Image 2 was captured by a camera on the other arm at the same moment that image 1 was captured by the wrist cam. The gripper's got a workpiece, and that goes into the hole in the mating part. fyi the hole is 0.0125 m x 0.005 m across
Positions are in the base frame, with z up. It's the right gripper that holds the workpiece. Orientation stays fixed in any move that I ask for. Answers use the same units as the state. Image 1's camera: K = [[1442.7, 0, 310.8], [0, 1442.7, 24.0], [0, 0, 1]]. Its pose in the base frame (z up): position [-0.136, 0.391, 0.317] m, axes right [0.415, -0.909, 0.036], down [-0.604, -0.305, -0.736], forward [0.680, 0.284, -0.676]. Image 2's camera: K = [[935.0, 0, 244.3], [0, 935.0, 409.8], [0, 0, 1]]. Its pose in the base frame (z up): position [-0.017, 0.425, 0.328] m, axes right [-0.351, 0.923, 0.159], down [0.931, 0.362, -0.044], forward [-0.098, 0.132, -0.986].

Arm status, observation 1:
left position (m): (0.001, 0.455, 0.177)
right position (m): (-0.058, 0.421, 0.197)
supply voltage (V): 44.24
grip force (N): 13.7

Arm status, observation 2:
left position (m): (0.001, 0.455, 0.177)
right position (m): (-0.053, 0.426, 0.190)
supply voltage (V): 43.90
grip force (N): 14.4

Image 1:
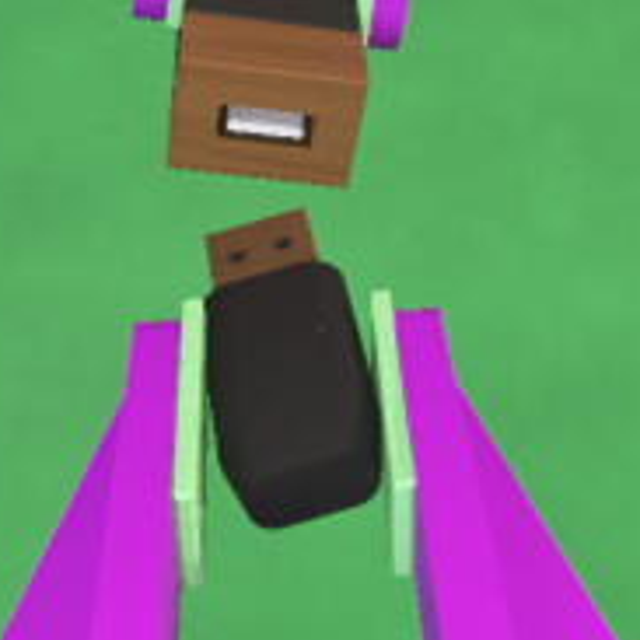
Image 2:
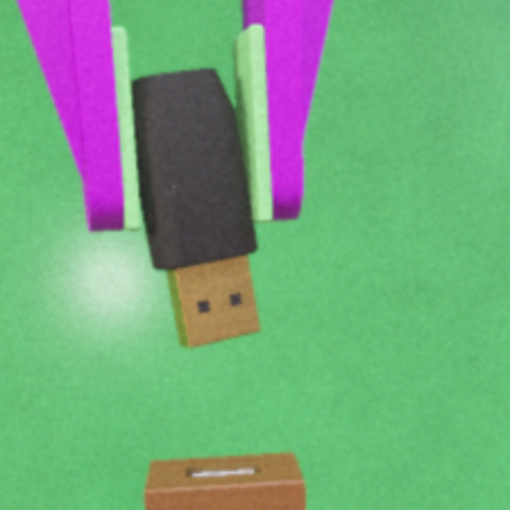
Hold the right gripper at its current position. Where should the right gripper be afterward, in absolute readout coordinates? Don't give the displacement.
(-0.053, 0.426, 0.190)
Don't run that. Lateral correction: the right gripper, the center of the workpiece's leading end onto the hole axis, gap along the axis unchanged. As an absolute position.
(-0.052, 0.425, 0.192)
